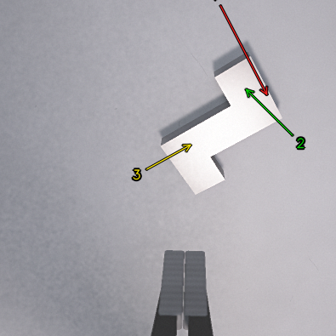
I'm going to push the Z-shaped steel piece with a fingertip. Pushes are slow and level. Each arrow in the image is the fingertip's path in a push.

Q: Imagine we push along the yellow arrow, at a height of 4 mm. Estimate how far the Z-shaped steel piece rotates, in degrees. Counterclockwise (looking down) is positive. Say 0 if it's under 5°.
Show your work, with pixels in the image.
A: The push goes from (146, 169) to (190, 144).
In the image, it goes mostly right.
The center of mass is at (219, 128).
The push's line passes through the center of mass.
Pushing right, through the center of mass, slides it with almost no turn.
Answer: 0
